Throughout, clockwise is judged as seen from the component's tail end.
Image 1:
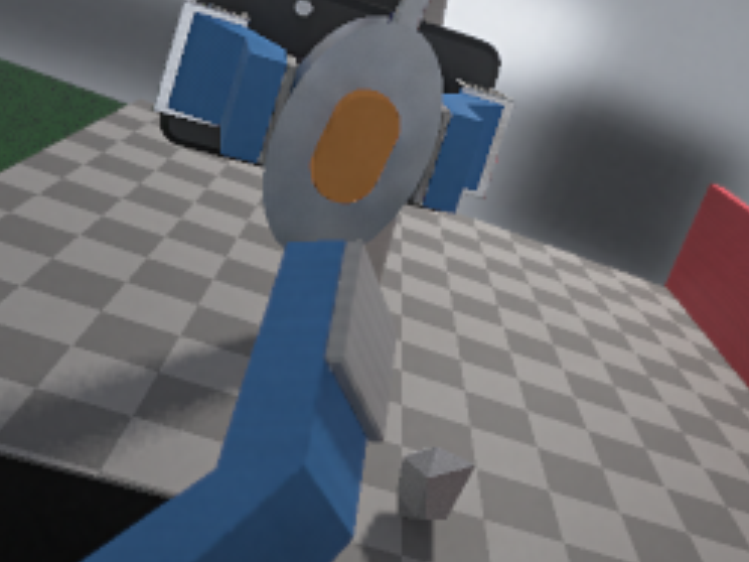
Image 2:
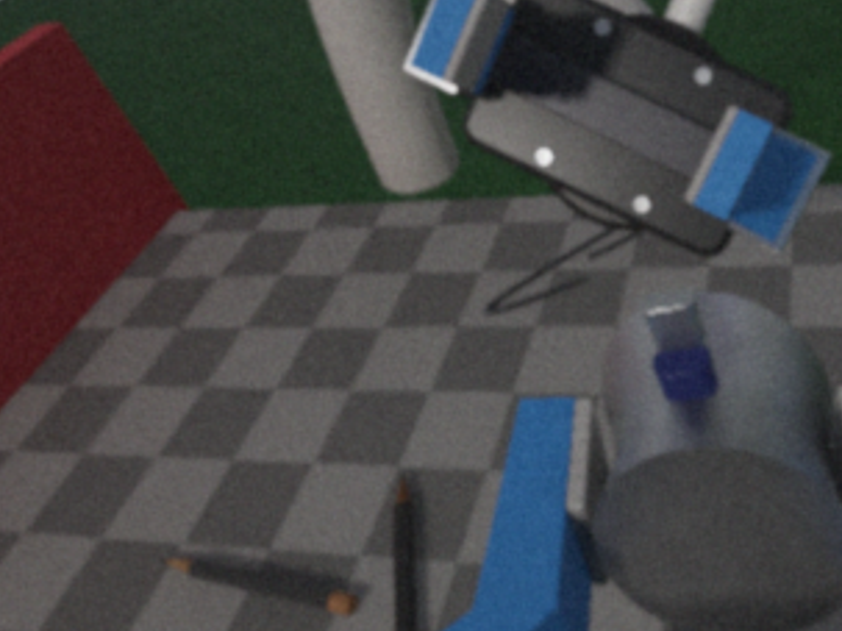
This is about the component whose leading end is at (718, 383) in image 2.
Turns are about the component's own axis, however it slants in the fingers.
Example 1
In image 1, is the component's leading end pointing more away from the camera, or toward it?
Toward
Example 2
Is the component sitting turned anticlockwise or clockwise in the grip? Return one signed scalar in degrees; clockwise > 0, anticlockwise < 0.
-8
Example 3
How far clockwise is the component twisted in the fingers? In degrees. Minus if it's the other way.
-8
